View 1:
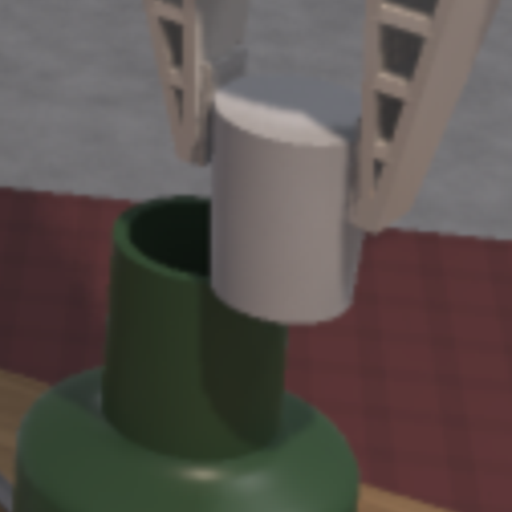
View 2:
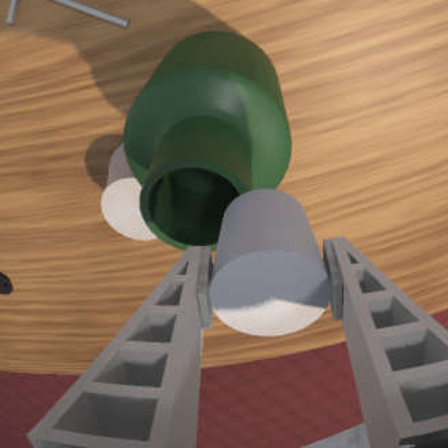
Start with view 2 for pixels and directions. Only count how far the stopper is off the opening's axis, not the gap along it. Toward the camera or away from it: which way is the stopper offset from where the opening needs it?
Away
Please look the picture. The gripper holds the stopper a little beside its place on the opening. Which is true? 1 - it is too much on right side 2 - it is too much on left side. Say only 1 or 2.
1
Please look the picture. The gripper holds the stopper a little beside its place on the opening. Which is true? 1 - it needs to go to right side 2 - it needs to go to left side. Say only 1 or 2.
2
